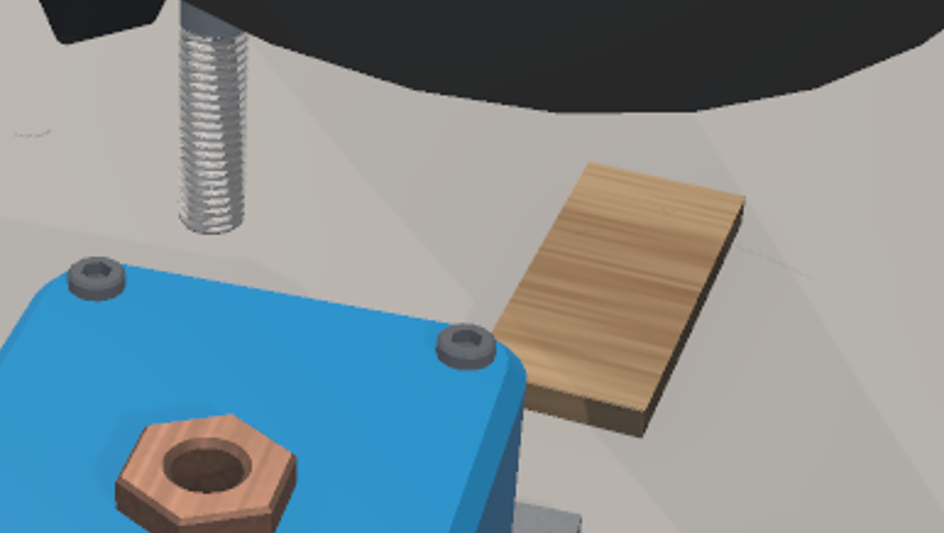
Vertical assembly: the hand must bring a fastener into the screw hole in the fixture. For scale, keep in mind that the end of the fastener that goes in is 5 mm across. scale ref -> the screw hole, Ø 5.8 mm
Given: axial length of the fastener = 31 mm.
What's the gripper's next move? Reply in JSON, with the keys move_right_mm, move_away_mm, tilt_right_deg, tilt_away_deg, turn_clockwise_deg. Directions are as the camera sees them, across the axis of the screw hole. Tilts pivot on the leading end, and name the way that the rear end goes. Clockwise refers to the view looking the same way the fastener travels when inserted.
{"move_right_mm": 0.0, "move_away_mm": 0.1, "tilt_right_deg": 0, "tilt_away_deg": 0, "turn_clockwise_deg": 0}
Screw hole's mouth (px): (207,464)
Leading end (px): (211,217)
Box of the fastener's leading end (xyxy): [178, 200, 243, 235]
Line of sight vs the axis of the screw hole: 52°
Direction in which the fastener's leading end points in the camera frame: [-0.02, 0.84, 0.55]
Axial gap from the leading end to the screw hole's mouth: 23.1 mm
